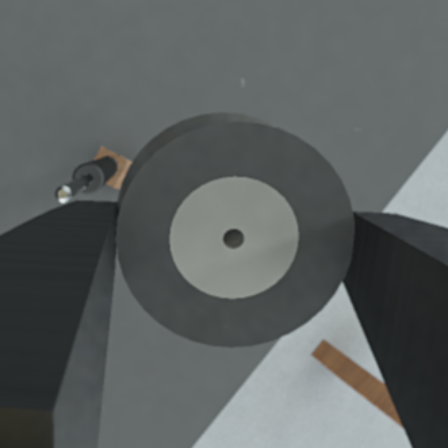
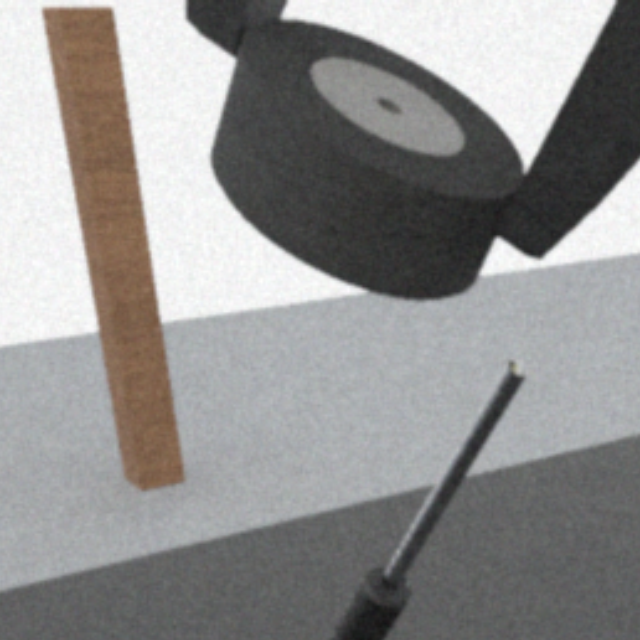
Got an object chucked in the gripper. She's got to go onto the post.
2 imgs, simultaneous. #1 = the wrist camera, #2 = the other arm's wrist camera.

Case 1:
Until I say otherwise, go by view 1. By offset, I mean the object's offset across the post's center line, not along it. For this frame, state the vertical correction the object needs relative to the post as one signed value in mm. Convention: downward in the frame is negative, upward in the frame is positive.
+3.1 mm
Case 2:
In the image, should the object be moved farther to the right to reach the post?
No
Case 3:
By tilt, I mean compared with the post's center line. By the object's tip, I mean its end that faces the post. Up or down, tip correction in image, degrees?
Down 9°
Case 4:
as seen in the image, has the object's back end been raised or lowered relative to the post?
it's been lowered.
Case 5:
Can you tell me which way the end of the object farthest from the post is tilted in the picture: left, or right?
Right
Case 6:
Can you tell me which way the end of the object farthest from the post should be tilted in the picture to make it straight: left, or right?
Left
